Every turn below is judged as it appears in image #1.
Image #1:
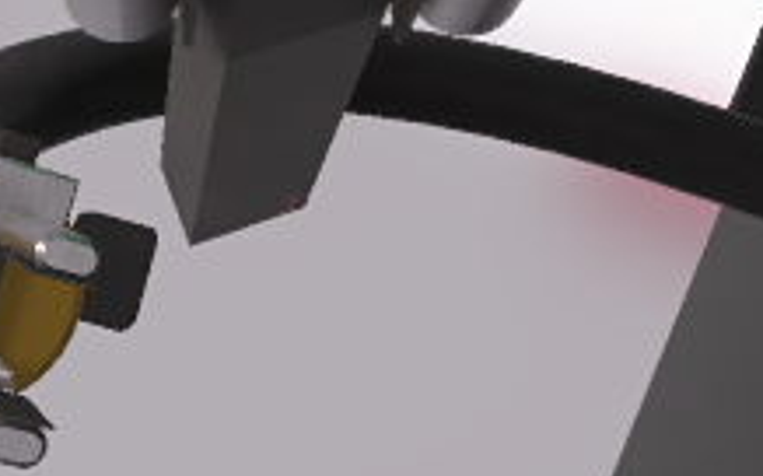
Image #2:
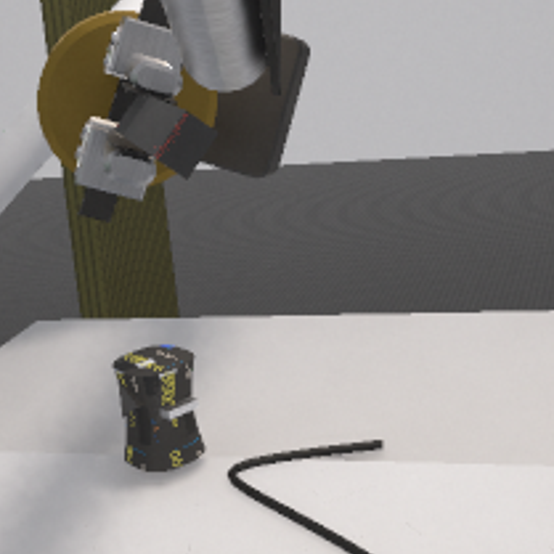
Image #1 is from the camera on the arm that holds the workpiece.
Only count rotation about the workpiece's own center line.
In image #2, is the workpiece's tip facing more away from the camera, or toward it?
Toward

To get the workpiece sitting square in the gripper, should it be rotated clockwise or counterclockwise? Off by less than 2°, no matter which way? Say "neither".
Clockwise
